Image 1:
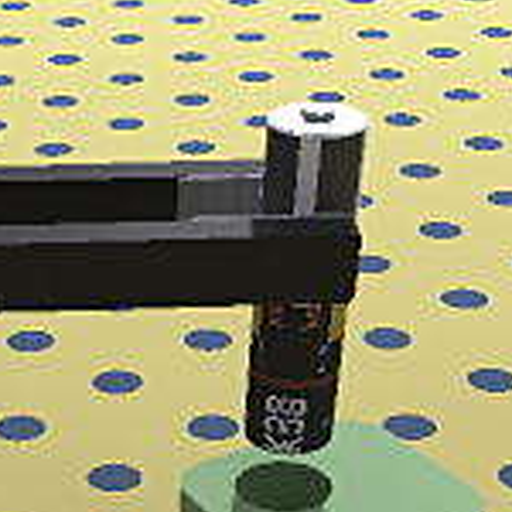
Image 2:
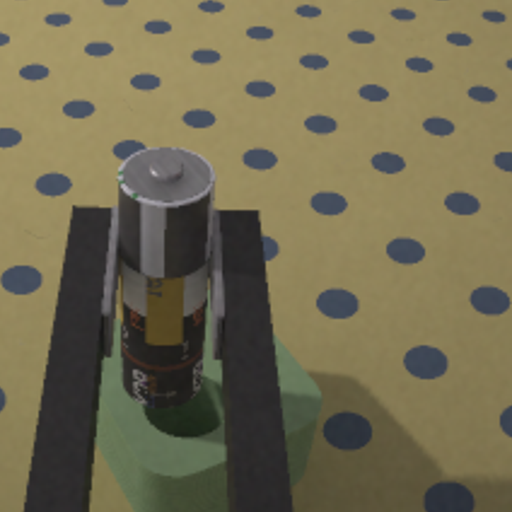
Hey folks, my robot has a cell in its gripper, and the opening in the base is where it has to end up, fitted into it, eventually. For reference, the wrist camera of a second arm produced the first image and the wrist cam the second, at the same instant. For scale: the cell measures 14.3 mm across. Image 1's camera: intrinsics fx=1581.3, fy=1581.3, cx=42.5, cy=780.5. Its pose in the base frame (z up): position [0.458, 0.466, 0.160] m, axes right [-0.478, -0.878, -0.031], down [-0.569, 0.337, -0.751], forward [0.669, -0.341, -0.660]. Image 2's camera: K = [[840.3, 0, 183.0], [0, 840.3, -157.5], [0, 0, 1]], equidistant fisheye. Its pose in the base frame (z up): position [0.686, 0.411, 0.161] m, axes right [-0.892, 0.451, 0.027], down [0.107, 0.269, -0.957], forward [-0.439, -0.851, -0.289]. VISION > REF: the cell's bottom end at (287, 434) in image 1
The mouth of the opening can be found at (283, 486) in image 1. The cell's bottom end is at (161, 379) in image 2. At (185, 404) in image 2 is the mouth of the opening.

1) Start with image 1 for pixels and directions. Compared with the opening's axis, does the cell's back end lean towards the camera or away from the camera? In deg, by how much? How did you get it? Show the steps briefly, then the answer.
Tip at (287, 434)
50 mm back along its center line: (318, 117)
If it were straight, that would be at (312, 117)
The difference has a component of 0.1 px away from the camera
At about 2.46 px/mm, that's 0.1 / 2.46 = 0.0 mm
Its back end leans asin(0.0 / 50) = 0° that way
So: 0 deg
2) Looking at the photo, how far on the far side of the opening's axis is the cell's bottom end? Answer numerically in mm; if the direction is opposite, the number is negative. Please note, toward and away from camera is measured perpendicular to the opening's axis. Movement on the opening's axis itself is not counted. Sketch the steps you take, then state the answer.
Image 1: tip at (287, 434), opening at (283, 486)
Image 2: tip at (161, 379), opening at (185, 404)
Let g be the gap along the axis, d the offset away from image 1's camera, and s the offset to the right in image 1
s ≈ 0.0 mm
In image 1 it looks 8.3 mm out along the axis: 0.86 g + 0.51 d = 8.3
In image 2 it looks -4.5 mm across the axis (right is positive): -0.99 d + 0.14 s = -4.5
Solving: g = 7.0 mm, d = 4.5 mm
So: +4.5
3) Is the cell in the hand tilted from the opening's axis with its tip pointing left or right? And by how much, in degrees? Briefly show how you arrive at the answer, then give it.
Tip at (287, 434)
50 mm back along its center line: (318, 117)
If it were straight, that would be at (312, 117)
The difference has a component of 5.6 px right
At about 7.16 px/mm, that's 5.6 / 7.16 = 0.8 mm
Its back end leans asin(0.8 / 50) = 1° that way, so its tip points left
So: Left, 1 deg
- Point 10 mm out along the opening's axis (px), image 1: (287, 431)
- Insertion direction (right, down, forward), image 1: [0.03, 0.75, 0.66]
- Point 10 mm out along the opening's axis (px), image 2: (187, 373)
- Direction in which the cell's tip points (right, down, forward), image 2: [-0.03, 0.96, 0.27]
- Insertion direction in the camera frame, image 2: [-0.03, 0.96, 0.29]
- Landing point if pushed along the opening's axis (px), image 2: (161, 400)
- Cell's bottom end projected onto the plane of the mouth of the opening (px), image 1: (284, 471)
